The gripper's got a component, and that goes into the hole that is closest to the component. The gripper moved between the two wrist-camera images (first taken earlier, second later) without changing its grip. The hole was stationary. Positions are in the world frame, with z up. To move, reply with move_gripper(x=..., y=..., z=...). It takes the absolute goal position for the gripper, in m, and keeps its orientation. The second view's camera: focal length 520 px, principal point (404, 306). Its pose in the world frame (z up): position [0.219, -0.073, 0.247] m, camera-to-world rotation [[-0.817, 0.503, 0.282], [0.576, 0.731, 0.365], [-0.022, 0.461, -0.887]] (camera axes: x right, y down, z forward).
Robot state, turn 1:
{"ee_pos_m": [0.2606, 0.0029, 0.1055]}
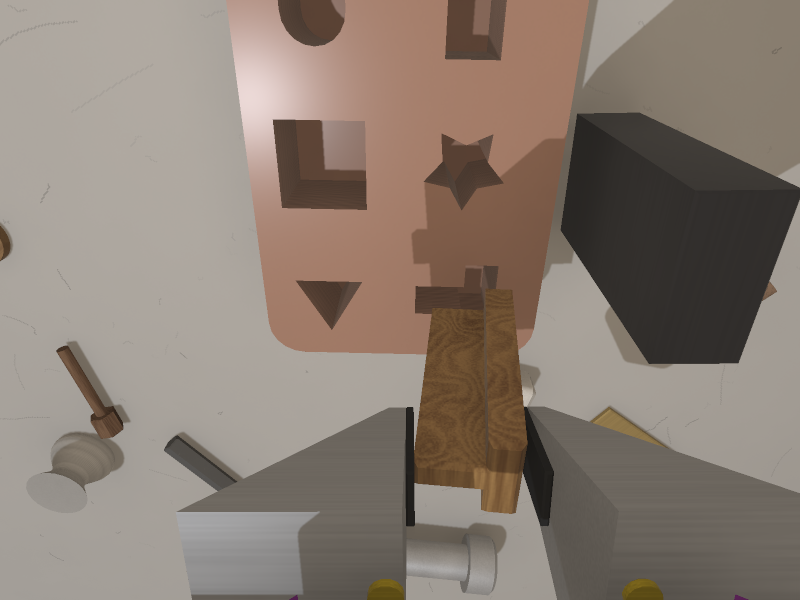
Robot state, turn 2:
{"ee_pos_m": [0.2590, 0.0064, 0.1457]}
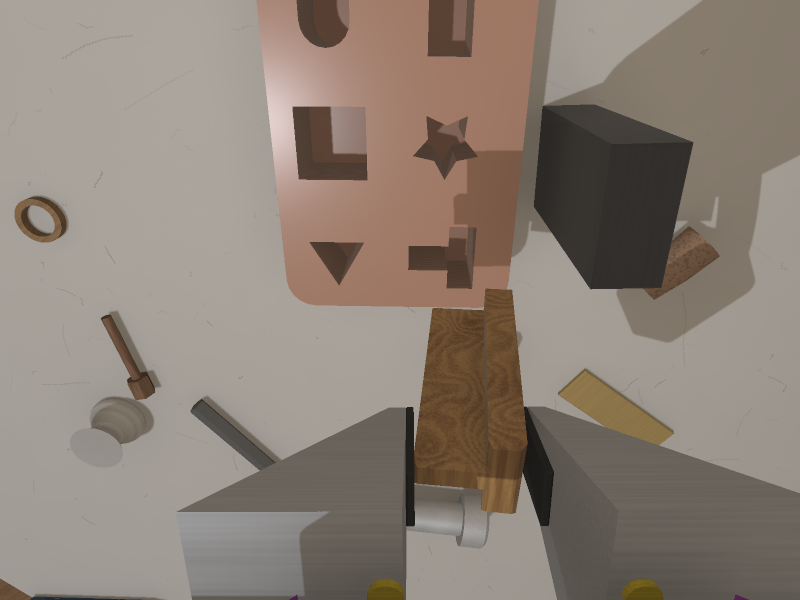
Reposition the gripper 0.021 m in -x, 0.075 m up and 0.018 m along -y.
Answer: move_gripper(x=0.2380, y=-0.0116, z=0.2207)
